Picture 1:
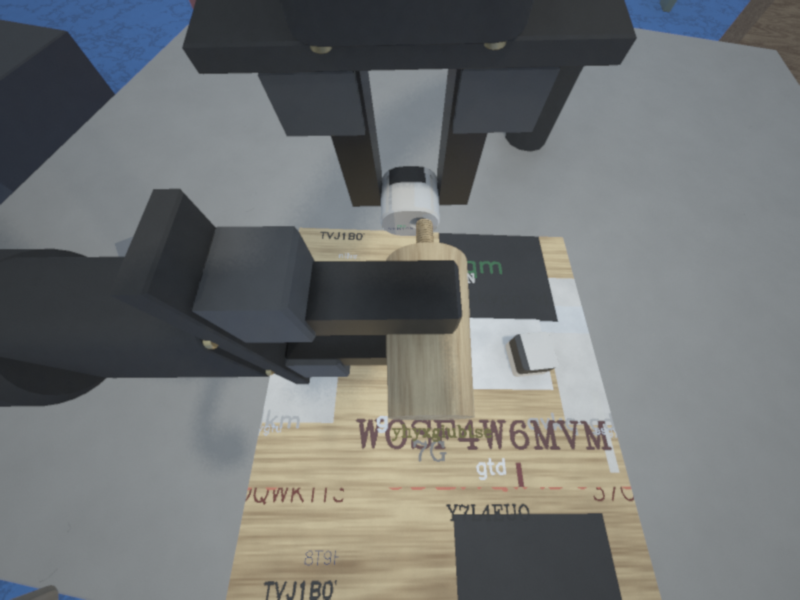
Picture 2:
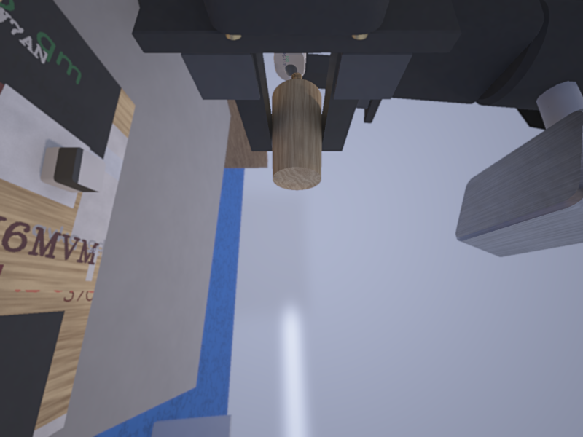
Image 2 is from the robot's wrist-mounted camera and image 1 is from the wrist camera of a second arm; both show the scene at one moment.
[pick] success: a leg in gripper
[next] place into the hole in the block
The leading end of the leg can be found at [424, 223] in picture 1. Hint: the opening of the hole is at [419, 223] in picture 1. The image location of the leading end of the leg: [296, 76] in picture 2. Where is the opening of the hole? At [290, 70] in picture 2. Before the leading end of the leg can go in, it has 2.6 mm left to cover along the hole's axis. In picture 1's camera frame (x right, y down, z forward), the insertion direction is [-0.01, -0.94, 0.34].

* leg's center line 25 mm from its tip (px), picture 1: [426, 288]
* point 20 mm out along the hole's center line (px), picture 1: [420, 273]
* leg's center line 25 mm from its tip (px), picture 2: [296, 113]
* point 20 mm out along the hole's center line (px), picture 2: [288, 99]
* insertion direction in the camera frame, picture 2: [0.06, -0.95, 0.30]
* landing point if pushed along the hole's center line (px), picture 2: [297, 73]
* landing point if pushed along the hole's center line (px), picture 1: [424, 217]

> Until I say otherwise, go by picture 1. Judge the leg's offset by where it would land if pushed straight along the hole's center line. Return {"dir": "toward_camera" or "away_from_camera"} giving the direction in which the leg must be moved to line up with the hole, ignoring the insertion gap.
{"dir": "away_from_camera"}

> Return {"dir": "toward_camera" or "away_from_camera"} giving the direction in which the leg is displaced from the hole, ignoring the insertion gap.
{"dir": "toward_camera"}

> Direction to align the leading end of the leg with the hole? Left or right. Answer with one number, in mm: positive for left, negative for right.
1.8

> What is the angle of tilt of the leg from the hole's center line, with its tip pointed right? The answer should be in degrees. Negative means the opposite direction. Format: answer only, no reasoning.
0

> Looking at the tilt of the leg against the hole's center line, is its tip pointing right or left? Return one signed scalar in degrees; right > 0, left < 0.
0

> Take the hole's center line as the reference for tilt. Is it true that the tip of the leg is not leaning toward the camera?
Yes

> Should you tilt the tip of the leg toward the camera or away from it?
toward
